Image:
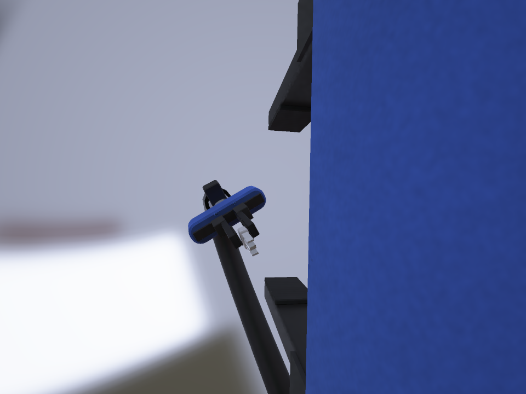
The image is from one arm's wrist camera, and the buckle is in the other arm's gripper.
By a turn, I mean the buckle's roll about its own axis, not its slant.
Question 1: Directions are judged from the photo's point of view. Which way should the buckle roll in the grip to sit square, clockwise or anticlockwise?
anticlockwise
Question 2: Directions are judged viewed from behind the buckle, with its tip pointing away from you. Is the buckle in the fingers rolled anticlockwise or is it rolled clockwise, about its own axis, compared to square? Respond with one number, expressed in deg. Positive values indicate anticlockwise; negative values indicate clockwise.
9
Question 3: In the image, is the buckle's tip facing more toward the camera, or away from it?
toward
